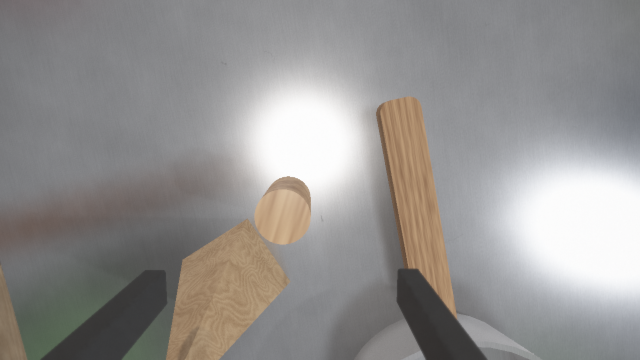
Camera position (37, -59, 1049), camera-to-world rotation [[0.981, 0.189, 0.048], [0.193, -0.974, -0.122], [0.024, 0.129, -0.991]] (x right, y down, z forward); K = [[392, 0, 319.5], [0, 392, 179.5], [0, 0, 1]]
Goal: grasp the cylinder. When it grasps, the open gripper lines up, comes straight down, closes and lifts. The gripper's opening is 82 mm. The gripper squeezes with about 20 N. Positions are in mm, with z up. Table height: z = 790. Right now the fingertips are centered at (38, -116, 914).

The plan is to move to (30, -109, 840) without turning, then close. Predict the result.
It's held firmly, and lifts cleanly.

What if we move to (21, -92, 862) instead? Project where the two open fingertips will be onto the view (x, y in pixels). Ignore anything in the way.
(177, 189) and (348, 189)

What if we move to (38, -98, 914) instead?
(175, 238) and (407, 237)

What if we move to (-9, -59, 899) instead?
(78, 104) and (298, 105)

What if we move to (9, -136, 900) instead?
(98, 306) and (306, 304)
